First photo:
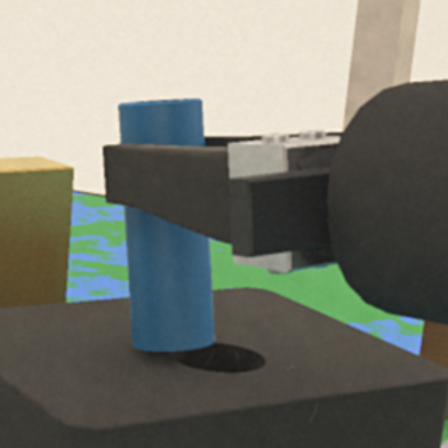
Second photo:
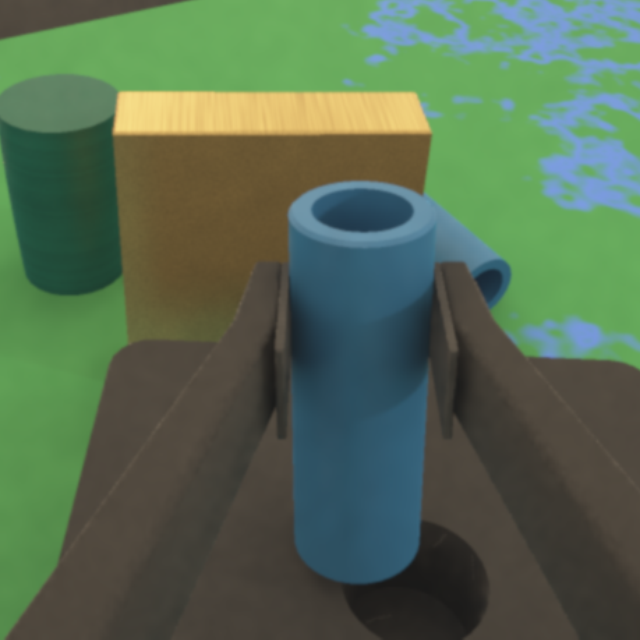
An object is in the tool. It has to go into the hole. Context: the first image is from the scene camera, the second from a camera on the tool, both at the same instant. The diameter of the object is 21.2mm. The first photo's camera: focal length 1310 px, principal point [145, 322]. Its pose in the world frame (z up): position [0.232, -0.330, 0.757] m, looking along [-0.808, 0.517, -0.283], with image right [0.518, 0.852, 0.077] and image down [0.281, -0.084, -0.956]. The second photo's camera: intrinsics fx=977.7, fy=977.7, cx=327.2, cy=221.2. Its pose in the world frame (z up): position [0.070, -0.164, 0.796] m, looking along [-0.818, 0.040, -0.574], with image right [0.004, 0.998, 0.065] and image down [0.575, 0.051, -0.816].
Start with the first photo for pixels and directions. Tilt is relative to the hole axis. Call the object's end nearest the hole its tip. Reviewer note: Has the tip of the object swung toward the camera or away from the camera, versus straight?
The tip has swung 5° toward the camera.

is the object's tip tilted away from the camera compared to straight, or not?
no

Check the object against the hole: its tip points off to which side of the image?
Right
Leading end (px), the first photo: [173, 342]
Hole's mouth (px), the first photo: [217, 357]
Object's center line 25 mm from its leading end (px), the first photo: [168, 246]
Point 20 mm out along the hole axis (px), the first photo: [225, 282]
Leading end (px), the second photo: [356, 535]
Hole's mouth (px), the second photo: [415, 580]
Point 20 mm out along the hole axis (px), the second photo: [430, 502]
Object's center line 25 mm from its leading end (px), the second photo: [358, 416]
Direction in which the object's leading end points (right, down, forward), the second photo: [0.00, 0.90, 0.44]
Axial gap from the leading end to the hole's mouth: 2.9 mm
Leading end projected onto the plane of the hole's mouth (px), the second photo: [355, 546]
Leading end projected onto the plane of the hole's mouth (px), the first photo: [172, 353]
